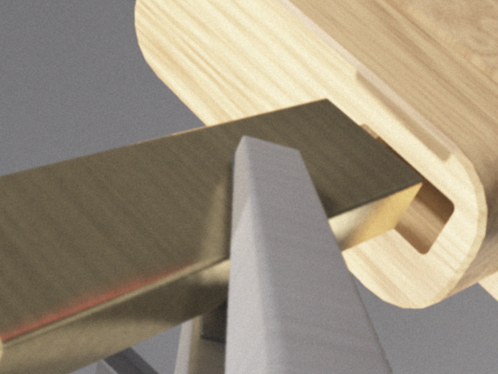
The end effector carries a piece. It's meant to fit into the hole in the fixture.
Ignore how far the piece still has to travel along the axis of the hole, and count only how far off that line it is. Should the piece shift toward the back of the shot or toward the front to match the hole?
Toward the back

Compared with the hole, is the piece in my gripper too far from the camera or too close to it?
It's too close to the camera.

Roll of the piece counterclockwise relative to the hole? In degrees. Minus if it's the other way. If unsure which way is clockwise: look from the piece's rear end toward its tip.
0

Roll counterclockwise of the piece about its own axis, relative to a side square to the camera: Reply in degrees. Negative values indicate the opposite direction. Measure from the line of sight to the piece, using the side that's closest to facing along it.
36

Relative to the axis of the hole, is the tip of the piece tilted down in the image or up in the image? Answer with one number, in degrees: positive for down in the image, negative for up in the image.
-1

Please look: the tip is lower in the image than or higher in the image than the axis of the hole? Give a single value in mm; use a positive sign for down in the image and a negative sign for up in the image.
-4.5

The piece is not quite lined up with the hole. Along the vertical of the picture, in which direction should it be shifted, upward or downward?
Downward

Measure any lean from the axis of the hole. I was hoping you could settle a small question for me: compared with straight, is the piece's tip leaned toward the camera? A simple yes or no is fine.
No

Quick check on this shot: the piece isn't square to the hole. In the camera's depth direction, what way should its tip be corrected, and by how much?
Toward the camera, 4°

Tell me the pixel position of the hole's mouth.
[392, 188]

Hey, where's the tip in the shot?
[361, 161]

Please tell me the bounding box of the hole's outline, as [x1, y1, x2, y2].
[333, 119, 458, 258]

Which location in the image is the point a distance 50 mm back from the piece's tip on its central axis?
[37, 271]

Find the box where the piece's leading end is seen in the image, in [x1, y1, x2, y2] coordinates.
[306, 102, 420, 222]

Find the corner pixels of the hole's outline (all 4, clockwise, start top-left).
[361, 119], [458, 206], [424, 258], [333, 172]

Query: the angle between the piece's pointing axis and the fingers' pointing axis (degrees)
47°

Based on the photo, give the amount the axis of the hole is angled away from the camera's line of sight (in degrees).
39°

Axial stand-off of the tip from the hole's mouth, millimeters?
8.4 mm

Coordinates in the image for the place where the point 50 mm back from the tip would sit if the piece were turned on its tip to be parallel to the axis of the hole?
[15, 268]

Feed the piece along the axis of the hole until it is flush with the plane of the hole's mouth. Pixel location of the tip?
[401, 149]
